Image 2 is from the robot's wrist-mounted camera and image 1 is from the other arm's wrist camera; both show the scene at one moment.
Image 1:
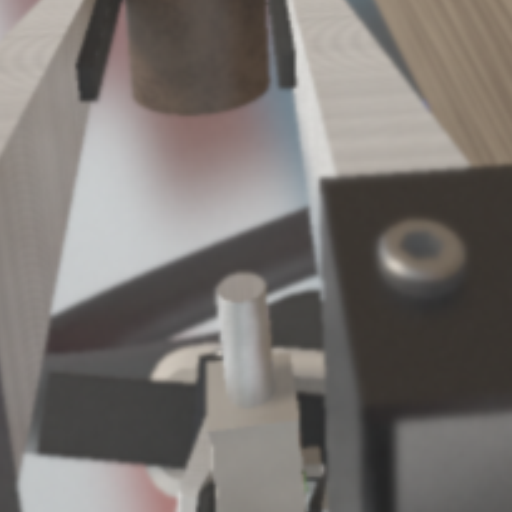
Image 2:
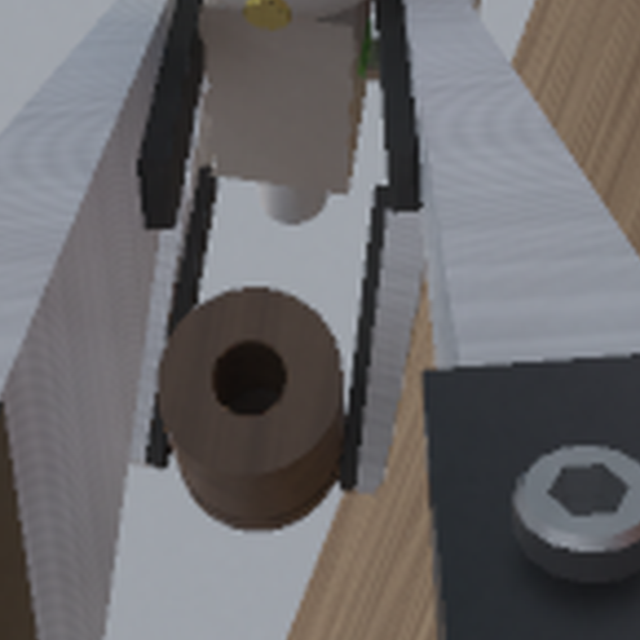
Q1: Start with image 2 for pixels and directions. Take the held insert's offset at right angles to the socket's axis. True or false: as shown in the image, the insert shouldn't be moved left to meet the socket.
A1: False

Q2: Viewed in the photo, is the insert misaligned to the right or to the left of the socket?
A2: Right

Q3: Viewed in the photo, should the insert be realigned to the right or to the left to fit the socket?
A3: Left

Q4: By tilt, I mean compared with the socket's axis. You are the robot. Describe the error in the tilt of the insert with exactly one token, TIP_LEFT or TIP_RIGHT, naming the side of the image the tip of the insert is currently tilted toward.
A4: TIP_LEFT

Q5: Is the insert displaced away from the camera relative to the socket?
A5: Yes

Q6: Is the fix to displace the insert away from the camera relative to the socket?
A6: No

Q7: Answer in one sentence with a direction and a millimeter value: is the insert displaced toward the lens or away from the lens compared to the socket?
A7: It is displaced 8.2 mm away from the lens.
